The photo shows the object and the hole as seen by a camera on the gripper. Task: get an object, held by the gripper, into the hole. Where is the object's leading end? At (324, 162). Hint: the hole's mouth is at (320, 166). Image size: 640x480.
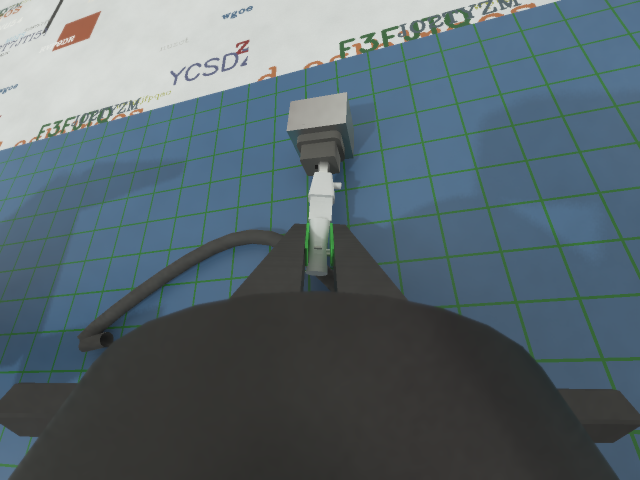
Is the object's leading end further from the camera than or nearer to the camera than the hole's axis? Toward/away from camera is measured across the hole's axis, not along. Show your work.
Tip at (324, 162), hole at (320, 166)
Gap along the axis ≈ 0.2 mm
Pushed straight in, it lands at (324, 162)
Its miss has a component of 4.4 px nearer to the camera
Scale that way ≈ 1.47 px/mm
Offset = 4.4 / 1.47 = 3.0 mm
=> Nearer

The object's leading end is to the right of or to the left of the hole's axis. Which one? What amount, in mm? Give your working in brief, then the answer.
Tip at (324, 162), hole at (320, 166)
Gap along the axis ≈ 0.2 mm
Pushed straight in, it lands at (324, 162)
Its miss has a component of 3.4 px to the right
Scale that way ≈ 2.4 px/mm
Offset = 3.4 / 2.4 = 1.4 mm
=> Right, 1.4 mm

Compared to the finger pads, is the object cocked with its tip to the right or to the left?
Right
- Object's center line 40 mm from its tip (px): (317, 255)
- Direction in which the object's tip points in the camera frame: [0.06, -0.93, 0.35]
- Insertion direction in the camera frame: [0.06, -0.93, 0.35]
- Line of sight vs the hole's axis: 54°
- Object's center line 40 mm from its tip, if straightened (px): (317, 255)
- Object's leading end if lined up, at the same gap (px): (320, 166)
